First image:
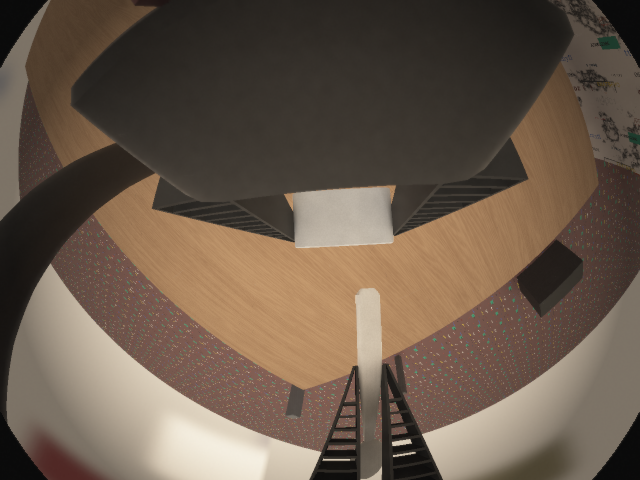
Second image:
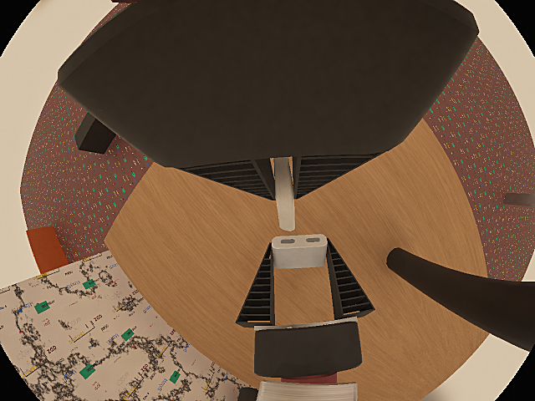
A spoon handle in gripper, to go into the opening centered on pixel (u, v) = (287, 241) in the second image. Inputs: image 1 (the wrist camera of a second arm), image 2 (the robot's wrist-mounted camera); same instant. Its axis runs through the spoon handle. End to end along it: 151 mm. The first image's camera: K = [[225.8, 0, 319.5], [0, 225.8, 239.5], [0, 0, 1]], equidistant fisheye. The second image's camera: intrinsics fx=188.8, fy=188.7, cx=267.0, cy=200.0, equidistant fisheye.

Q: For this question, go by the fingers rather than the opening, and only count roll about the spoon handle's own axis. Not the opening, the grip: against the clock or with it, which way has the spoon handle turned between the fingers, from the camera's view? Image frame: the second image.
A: with
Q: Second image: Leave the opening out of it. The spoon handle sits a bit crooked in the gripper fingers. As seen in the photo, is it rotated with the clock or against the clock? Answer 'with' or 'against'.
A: with
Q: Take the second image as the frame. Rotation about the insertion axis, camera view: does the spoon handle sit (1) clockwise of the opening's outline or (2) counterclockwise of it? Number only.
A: 1
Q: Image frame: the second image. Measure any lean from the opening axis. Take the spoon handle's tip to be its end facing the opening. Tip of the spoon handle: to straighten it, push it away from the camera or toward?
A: Toward
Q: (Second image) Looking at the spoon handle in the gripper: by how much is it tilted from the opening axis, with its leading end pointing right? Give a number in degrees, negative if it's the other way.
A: 1
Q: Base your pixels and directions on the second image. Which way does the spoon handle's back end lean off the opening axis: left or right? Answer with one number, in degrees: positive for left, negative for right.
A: 1
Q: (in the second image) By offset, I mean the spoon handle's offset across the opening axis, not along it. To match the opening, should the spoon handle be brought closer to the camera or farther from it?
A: Farther
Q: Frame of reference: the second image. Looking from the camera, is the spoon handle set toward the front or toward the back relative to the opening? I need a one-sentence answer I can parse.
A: It is set toward the front.
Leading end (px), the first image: [367, 288]
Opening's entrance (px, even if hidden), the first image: [365, 244]
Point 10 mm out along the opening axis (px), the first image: [365, 258]
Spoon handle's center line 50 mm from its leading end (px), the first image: [370, 364]
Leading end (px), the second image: [287, 229]
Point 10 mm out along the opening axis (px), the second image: [287, 234]
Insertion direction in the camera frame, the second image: [0.10, 0.88, 0.47]
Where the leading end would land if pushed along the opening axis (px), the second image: [288, 248]
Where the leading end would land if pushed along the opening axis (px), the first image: [365, 244]
